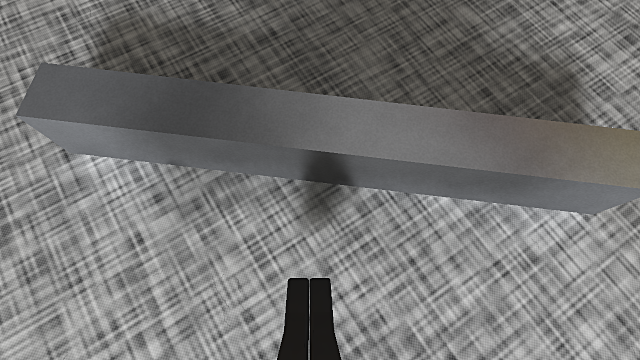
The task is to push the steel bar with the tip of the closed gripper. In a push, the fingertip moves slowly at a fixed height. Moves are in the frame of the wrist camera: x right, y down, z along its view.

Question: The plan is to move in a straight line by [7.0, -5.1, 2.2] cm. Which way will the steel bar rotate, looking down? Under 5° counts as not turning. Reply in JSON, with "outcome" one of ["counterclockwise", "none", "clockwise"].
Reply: {"outcome": "counterclockwise"}

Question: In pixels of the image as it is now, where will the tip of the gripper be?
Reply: [494, 137]

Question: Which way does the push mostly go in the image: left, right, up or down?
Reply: right

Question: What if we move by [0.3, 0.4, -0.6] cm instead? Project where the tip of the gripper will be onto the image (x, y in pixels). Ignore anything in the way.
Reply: [317, 305]
